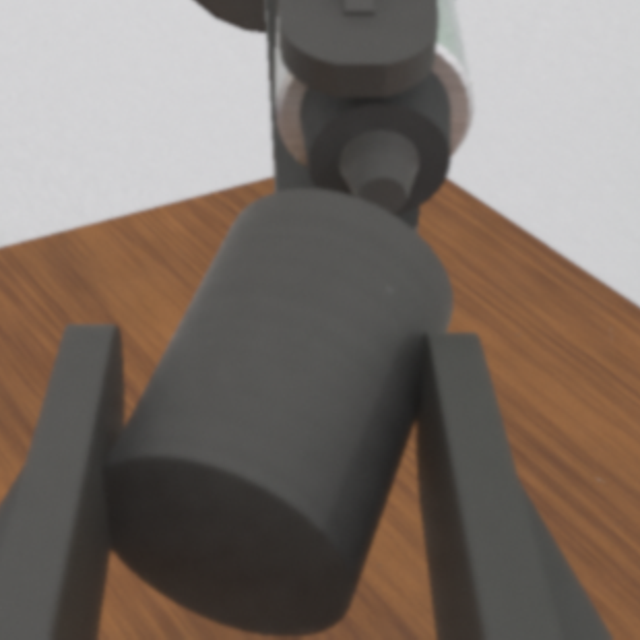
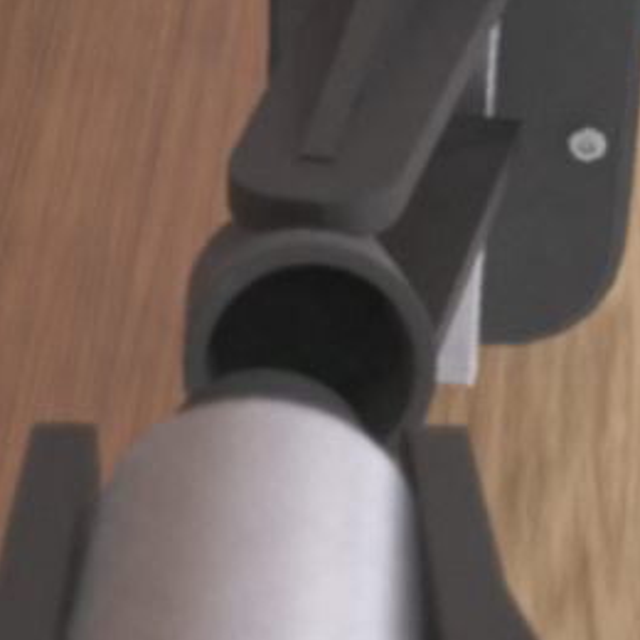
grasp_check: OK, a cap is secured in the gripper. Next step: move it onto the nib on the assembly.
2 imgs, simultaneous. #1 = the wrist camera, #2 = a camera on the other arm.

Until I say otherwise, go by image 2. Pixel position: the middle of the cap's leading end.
(310, 368)
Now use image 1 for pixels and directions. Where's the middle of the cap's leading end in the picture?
(338, 276)
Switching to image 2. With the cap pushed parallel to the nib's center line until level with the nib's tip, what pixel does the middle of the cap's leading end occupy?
(303, 470)
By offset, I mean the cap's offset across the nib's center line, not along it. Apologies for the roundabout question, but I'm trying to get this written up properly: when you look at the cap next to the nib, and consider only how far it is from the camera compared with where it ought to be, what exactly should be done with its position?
Move it closer to the camera
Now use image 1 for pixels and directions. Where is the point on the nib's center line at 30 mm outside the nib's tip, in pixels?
(403, 427)
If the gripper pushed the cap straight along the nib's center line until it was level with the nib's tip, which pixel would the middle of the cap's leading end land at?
(333, 177)
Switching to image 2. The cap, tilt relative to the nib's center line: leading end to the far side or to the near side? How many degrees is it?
Near side, 19.4°
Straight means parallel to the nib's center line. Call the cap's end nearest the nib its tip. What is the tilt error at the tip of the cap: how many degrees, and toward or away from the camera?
19.4° toward the camera
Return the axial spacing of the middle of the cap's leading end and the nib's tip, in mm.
14.5 mm
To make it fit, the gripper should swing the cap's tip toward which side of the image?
Left
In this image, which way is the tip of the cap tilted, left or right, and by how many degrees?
Right, 4.2 degrees
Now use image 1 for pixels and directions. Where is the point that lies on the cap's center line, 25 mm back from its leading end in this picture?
(239, 500)
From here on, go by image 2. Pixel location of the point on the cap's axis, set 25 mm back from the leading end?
(293, 313)
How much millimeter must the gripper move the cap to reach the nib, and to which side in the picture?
2.7 mm to the left
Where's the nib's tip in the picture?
(271, 413)
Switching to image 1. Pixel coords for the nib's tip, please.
(382, 197)
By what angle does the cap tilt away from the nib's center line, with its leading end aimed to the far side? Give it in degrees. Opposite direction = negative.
-3.7
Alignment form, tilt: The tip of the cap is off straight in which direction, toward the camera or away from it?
The tip is off straight by 3.7° toward the camera.
